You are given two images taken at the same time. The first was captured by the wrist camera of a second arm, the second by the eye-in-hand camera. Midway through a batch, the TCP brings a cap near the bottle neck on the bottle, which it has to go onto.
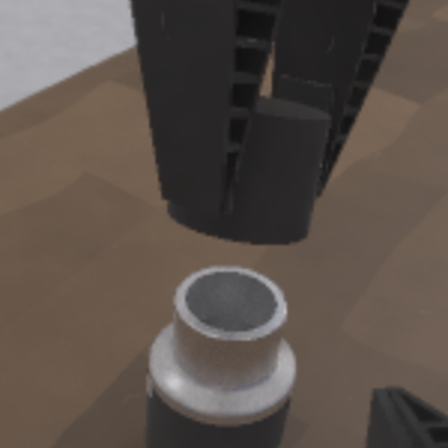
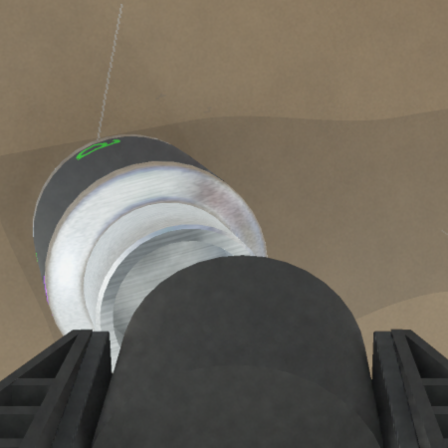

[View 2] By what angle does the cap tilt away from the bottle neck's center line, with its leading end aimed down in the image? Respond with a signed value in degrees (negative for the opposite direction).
-8
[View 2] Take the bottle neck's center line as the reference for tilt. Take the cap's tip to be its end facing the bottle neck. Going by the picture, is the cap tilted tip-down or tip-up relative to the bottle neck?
tip-up
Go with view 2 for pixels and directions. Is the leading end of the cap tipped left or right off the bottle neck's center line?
right
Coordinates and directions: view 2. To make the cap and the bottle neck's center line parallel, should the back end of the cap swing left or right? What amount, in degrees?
right, 17°
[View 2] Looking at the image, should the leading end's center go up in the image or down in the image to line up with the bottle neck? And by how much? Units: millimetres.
down, 0.5 mm
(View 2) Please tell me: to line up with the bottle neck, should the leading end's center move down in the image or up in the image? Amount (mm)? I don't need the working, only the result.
down, 0.5 mm
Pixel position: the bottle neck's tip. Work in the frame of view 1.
[231, 300]
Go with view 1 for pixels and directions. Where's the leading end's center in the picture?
[237, 221]
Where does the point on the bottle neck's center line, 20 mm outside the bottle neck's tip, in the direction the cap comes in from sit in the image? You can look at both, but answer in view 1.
[239, 239]
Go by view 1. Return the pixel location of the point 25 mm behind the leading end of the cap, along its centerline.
[255, 120]
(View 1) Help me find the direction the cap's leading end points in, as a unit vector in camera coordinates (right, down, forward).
[-0.14, 0.93, 0.34]
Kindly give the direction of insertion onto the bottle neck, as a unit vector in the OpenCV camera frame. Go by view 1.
[-0.06, 0.78, 0.62]
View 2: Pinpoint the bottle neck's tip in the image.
[186, 312]
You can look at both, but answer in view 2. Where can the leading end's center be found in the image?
[243, 367]
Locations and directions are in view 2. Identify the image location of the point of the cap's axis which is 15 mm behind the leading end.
[240, 428]
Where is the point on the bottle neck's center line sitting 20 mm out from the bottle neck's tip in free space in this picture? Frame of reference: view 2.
[215, 354]
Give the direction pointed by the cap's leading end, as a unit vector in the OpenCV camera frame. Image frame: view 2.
[0.00, -0.33, 0.94]
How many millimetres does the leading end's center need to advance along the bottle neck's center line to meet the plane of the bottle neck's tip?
27.1 mm
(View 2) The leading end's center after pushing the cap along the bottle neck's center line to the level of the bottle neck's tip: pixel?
[200, 308]
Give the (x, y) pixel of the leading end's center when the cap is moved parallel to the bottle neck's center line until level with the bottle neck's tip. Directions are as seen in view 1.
[227, 305]
